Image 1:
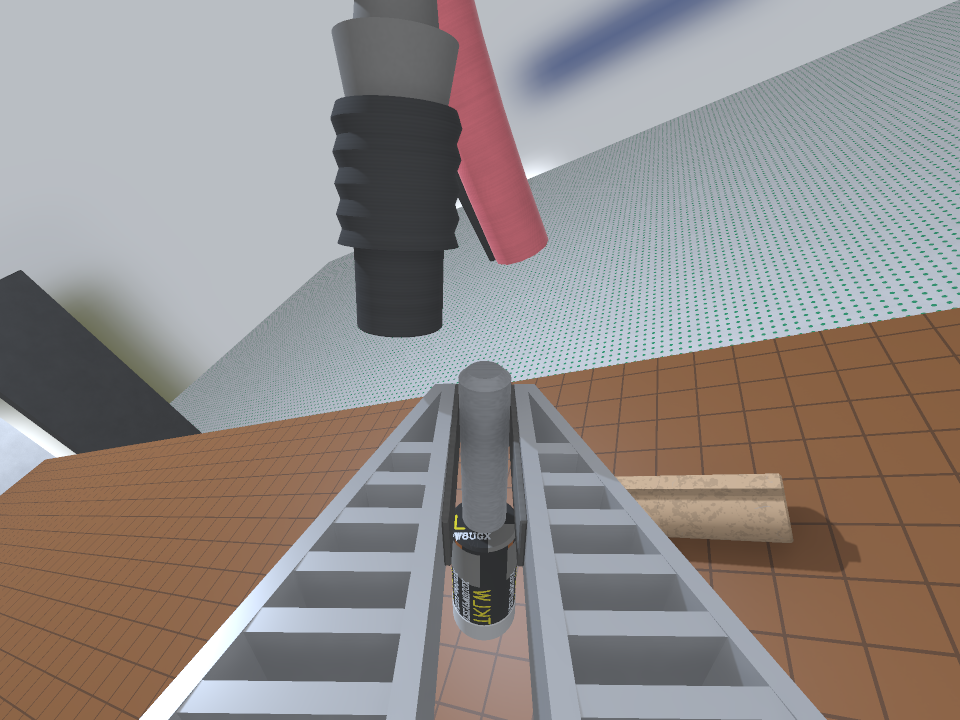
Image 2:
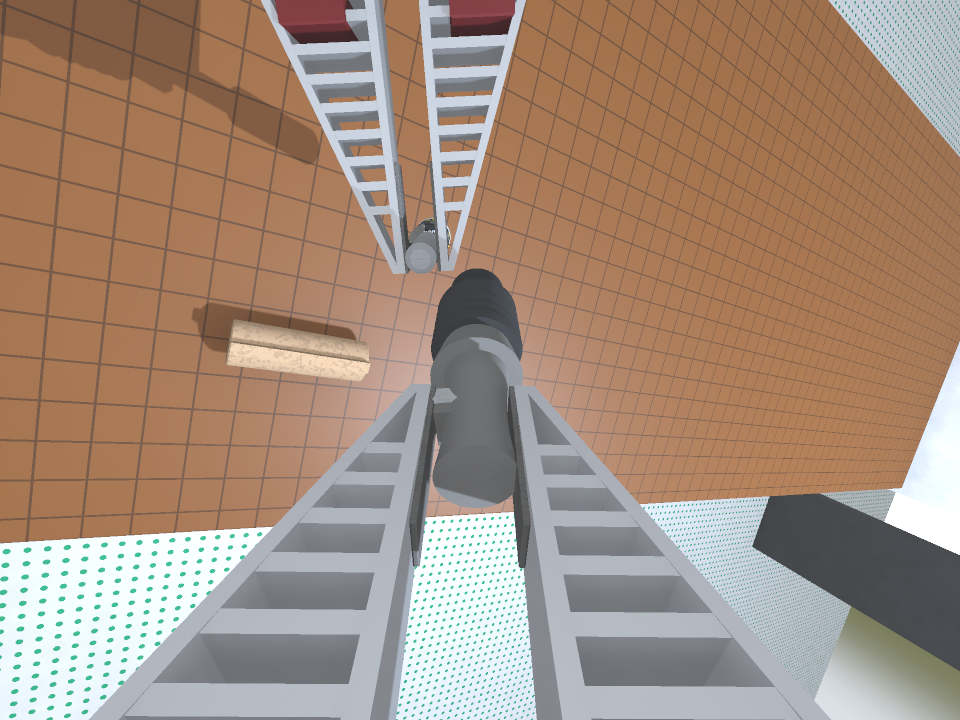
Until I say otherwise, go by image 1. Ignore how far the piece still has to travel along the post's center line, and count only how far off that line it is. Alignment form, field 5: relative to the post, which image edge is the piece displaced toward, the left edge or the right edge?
Left edge

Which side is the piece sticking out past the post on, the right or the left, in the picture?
left

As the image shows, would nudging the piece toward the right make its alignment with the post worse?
No

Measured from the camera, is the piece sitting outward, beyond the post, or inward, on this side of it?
Outward

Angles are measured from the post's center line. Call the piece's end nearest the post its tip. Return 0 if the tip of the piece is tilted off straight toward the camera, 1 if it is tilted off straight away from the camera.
0

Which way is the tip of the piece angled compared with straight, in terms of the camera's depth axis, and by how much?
Toward the camera, 9.4°

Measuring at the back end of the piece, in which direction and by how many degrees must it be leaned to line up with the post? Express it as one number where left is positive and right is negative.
+3.8°

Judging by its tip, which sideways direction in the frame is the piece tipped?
Left
